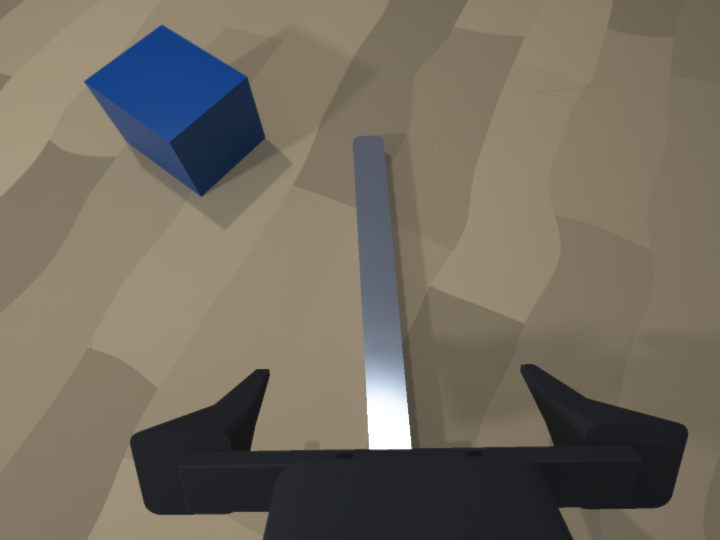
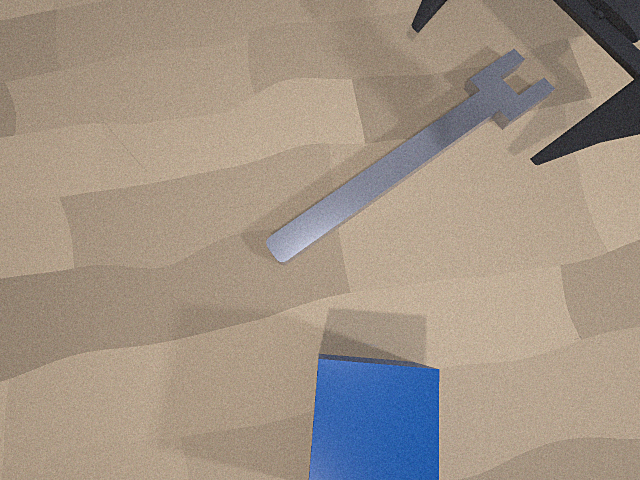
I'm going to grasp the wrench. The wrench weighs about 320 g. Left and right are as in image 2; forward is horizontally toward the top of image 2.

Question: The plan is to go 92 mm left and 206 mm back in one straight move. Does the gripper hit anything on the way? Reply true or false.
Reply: true
